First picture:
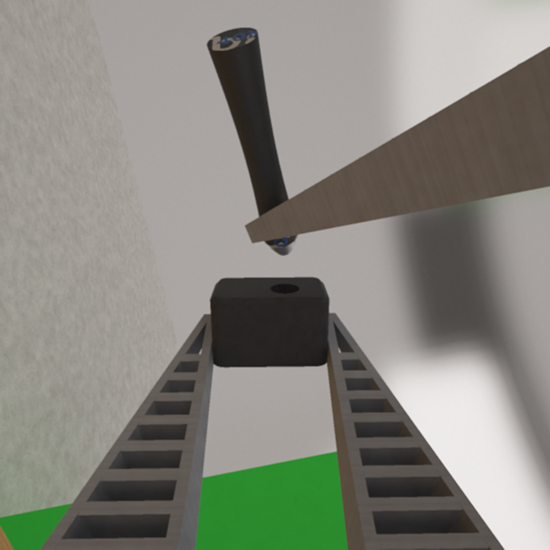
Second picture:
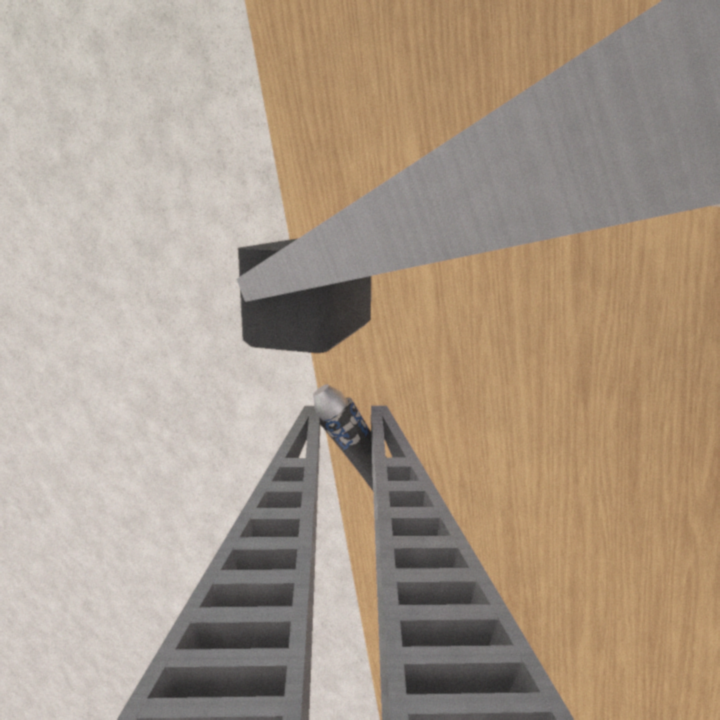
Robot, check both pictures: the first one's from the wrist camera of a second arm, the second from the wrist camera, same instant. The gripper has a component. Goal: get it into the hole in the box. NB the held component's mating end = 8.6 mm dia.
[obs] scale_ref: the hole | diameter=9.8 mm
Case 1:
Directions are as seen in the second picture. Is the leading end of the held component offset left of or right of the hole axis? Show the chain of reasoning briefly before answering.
Tip at (320,390), hole at (311,339)
Gap along the axis ≈ 13.7 mm
Pushed straight in, it lands at (320,339)
Its miss has a component of 8.3 px right
Scale that way ≈ 3.89 px/mm
Offset = 8.3 / 3.89 = 2.1 mm
Final answer: right
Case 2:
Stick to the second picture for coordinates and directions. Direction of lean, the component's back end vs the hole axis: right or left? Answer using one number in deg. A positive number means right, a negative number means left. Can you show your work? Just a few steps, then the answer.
Tip at (320,390)
20 mm back along its center line: (361,447)
If it were straight, that would be at (321,459)
The difference has a component of 39.5 px right
At about 3.65 px/mm, that's 39.5 / 3.65 = 10.8 mm
Its back end leans asin(10.8 / 20) = 33° that way, so its tip points left
Final answer: 33
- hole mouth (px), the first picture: (284,288)
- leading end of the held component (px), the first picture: (284,250)
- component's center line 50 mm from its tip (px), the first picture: (247,100)
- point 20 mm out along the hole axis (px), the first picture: (285,229)
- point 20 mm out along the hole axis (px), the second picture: (312,411)
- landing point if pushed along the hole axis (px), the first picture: (284,290)
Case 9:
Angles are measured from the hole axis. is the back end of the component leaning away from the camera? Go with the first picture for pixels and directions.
no
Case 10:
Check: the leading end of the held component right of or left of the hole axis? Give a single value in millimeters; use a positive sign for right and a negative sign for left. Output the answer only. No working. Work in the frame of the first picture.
-0.2
